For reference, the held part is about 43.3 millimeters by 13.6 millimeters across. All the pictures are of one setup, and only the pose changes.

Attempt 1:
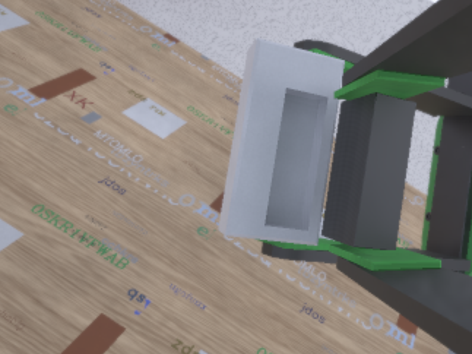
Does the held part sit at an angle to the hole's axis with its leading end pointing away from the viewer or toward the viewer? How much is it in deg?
Toward, 3°
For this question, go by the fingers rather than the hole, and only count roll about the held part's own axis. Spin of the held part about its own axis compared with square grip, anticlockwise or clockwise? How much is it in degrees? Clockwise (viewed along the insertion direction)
Clockwise, 7°
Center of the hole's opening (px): (297, 159)
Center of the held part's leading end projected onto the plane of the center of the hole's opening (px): (345, 171)

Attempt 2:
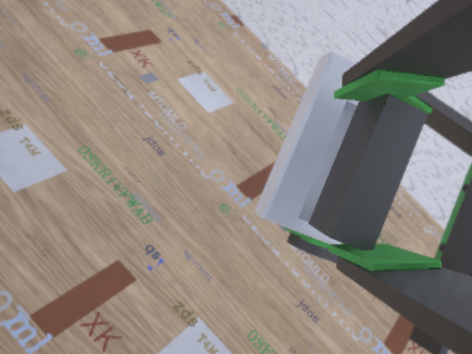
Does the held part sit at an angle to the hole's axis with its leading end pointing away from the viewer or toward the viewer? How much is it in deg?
0°
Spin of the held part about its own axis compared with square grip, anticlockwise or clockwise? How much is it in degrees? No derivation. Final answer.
Clockwise, 20°
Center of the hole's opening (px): (340, 166)
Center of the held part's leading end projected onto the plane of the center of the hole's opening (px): (340, 167)

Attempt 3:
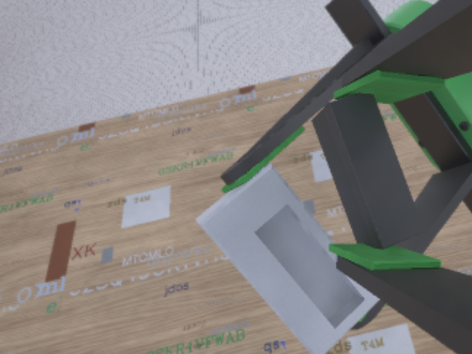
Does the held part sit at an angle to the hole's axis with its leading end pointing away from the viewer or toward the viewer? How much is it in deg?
Away, 6°
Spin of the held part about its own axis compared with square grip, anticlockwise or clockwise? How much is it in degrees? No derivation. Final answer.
Anticlockwise, 21°
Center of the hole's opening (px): (311, 267)
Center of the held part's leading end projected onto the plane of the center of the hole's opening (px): (341, 176)

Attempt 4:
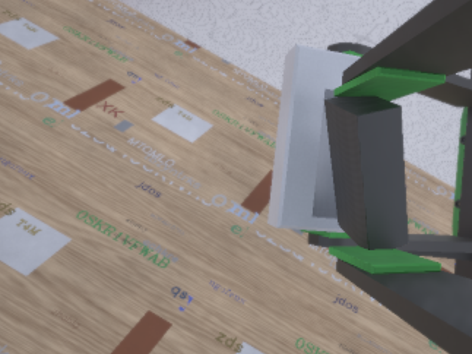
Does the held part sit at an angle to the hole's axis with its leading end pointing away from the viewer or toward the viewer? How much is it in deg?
Toward, 3°
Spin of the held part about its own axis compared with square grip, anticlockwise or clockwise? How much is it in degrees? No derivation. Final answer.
Anticlockwise, 17°
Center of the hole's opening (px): (338, 154)
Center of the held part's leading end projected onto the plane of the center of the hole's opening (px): (340, 161)

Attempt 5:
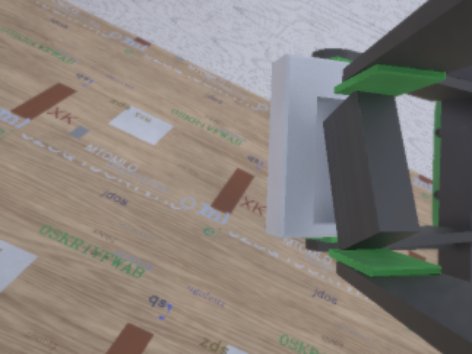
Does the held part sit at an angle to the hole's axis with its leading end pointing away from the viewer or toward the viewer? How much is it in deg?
Toward, 4°
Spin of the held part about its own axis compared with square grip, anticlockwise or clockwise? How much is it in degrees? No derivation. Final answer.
Clockwise, 1°
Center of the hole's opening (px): (334, 161)
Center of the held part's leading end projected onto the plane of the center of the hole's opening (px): (332, 184)

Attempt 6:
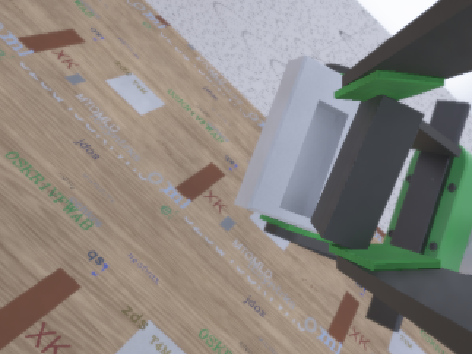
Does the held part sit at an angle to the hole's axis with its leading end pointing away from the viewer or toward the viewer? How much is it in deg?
Away, 17°
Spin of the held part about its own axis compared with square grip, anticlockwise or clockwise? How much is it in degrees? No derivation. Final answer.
Clockwise, 20°
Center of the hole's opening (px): (315, 159)
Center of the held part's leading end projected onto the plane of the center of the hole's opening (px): (312, 164)

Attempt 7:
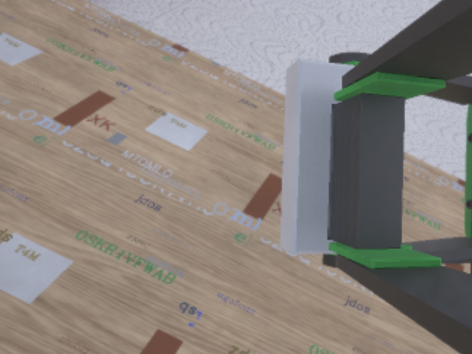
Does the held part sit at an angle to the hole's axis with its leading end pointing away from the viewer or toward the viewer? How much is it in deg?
0°
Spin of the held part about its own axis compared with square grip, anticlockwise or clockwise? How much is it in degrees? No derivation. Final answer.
0°
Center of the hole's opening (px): (350, 172)
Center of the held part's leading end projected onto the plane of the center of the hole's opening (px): (350, 172)

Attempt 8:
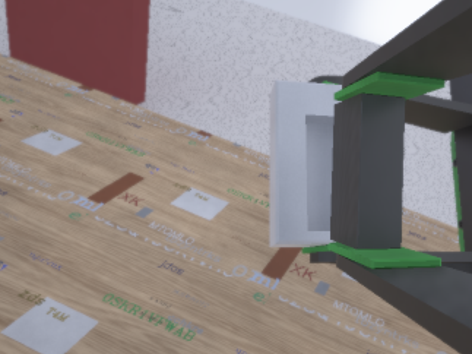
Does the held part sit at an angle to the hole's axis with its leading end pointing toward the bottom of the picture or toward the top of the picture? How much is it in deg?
Up, 12°
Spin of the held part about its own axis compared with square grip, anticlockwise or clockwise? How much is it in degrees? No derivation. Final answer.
0°
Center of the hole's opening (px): (325, 171)
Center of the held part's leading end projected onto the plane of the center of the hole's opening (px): (333, 186)
